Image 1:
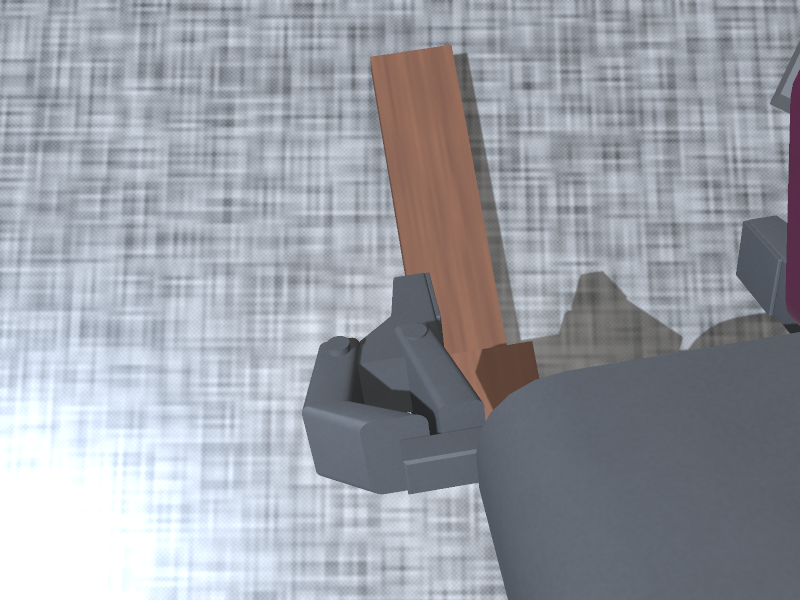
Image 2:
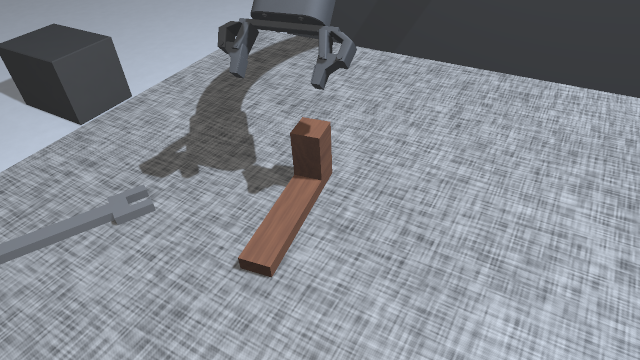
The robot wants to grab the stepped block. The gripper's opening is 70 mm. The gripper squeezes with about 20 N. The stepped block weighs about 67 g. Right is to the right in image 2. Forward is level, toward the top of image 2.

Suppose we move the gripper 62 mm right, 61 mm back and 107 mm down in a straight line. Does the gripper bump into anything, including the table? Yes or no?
Yes
